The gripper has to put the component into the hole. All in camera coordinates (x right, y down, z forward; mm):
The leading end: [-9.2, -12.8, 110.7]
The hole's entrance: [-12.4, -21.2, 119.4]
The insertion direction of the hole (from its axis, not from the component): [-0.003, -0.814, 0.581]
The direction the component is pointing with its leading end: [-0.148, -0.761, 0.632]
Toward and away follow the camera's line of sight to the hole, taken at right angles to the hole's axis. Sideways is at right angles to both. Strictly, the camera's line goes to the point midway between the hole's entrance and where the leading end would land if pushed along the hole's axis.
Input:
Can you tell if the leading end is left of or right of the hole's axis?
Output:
right

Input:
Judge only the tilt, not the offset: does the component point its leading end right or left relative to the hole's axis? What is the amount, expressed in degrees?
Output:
left, 8°

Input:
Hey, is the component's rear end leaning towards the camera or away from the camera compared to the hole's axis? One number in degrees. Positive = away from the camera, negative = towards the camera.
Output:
-5

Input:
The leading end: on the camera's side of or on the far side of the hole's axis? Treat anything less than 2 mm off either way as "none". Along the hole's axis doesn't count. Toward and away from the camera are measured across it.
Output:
camera's side
